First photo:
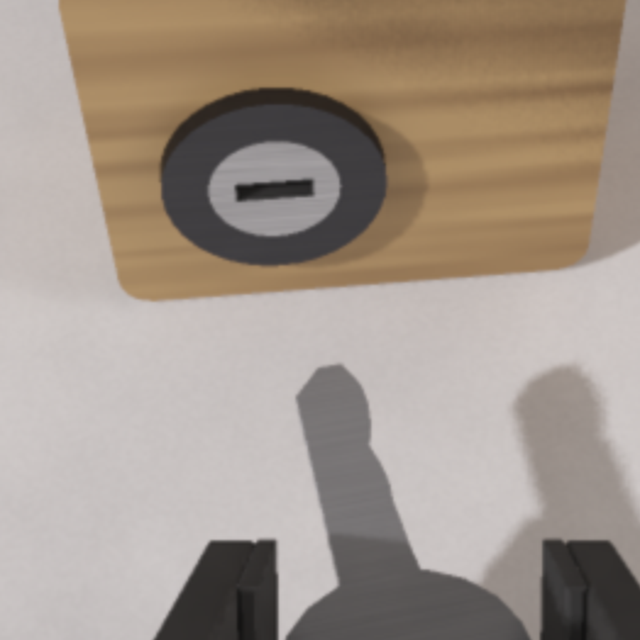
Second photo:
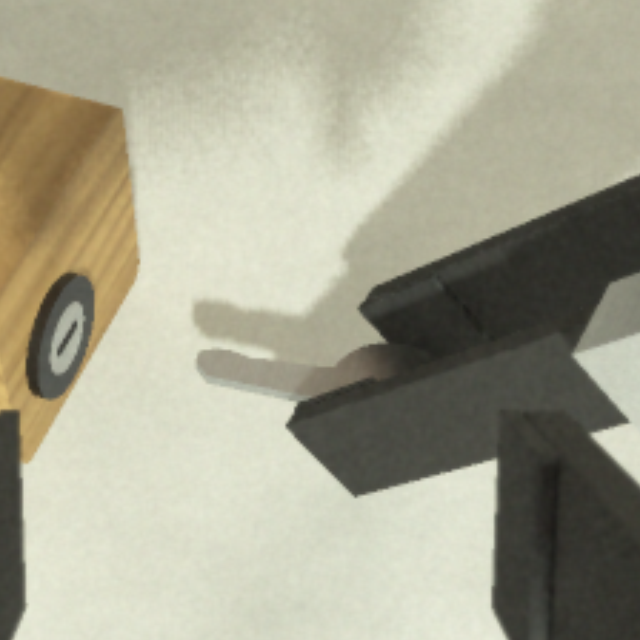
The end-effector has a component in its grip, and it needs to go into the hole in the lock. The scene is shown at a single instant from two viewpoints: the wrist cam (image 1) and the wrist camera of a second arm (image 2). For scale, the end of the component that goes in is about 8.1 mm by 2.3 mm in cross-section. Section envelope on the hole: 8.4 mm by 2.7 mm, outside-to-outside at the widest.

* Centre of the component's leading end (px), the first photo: (330, 372)
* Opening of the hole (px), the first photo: (274, 190)
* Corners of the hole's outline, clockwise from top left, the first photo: (234, 184), (313, 178), (314, 195), (236, 201)
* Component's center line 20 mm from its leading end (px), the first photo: (371, 539)
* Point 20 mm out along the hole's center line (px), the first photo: (287, 337)
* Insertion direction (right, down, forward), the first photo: [-0.10, -0.88, 0.47]
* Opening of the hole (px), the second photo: (67, 338)
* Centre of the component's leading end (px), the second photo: (197, 359)
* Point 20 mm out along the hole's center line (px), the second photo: (165, 367)
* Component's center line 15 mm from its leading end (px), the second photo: (276, 376)
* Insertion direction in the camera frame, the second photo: [-0.93, -0.29, 0.23]
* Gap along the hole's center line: 24.7 mm
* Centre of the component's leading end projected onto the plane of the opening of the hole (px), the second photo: (76, 323)
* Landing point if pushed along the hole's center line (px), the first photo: (311, 188)
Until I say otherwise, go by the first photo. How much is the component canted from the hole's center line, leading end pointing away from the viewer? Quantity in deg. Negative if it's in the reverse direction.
-1.2
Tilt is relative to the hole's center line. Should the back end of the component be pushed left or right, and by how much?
Left, 6.6°
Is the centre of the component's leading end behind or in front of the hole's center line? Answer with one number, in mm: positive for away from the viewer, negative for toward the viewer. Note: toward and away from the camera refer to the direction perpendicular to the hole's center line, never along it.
0.2
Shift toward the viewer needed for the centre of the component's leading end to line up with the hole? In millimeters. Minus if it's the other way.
0.2
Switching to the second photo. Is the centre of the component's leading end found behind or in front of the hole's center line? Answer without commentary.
Behind
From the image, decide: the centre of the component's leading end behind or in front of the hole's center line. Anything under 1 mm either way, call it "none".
Behind
